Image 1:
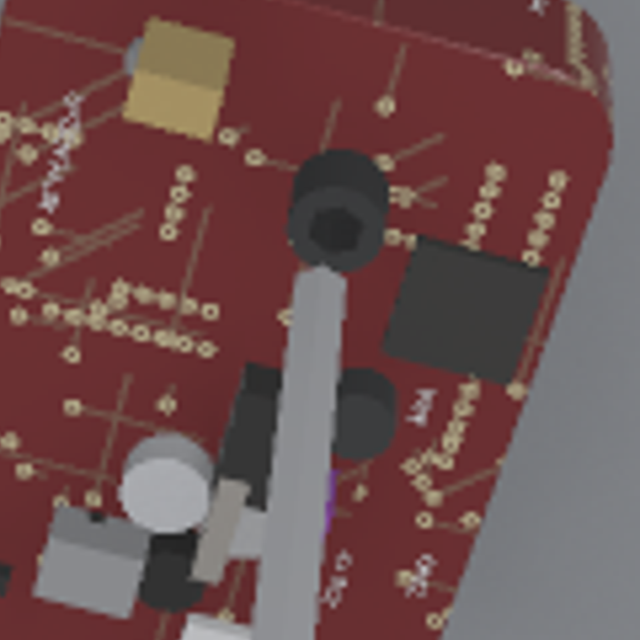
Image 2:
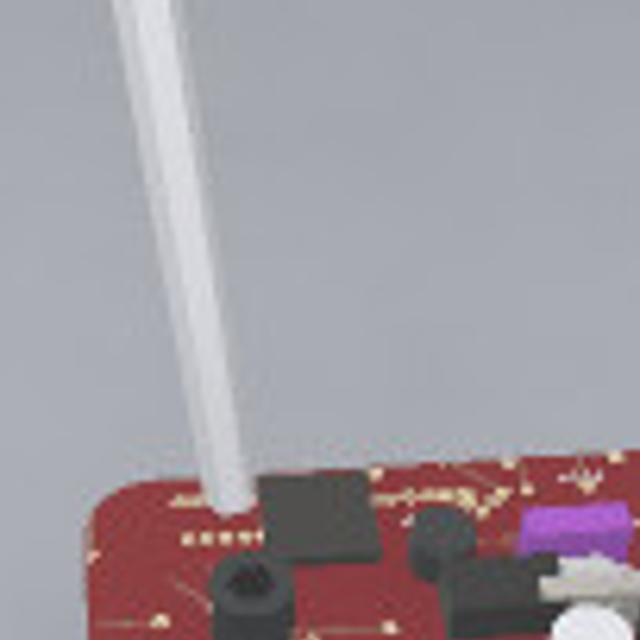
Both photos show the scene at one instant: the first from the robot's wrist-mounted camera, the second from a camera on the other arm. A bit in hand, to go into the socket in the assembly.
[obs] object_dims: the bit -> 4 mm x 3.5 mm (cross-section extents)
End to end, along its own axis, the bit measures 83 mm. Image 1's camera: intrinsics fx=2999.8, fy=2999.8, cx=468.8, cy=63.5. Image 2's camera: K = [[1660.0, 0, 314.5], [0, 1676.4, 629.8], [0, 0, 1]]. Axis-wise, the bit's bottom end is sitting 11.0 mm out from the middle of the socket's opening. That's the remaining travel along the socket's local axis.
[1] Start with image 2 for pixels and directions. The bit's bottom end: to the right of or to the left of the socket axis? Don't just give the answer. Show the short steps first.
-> Tip at (231, 499), socket at (251, 582)
Gap along the axis ≈ 11.0 mm
Pushed straight in, it lands at (233, 591)
Its miss has a component of 18.3 px to the left
Scale that way ≈ 11.95 px/mm
Offset = 18.3 / 11.95 = 1.5 mm
=> left
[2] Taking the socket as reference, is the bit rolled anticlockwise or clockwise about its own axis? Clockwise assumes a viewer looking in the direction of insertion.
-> anticlockwise
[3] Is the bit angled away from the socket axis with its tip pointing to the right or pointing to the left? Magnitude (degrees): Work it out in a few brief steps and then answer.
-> Tip at (231, 499)
30 mm back along its center line: (177, 179)
If it were straight, that would be at (224, 174)
The difference has a component of 47.0 px to the left
At about 15.57 px/mm, that's 47.0 / 15.57 = 3.0 mm
Its back end leans asin(3.0 / 30) = 6° that way, so its tip points to the right
=> right, 6°
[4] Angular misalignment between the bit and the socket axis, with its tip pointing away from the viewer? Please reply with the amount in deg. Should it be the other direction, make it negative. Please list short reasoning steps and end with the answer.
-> Tip at (231, 499)
30 mm back along its center line: (177, 179)
If it were straight, that would be at (224, 174)
The difference has a component of 3.1 px toward the viewer
At about 9.49 px/mm, that's 3.1 / 9.49 = 0.3 mm
Its back end leans asin(0.3 / 30) = 1° that way, so its tip points away from the viewer
=> +1
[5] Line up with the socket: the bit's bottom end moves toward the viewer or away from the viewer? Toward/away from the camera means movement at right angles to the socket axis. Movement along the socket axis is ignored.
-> away
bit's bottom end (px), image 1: (319, 289)
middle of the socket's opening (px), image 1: (336, 230)
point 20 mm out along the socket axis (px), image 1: (316, 382)
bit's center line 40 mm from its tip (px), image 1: (287, 597)
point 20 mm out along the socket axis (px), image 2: (250, 405)
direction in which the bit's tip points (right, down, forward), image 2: [0.08, 0.62, 0.78]
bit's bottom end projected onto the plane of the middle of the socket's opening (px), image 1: (330, 209)
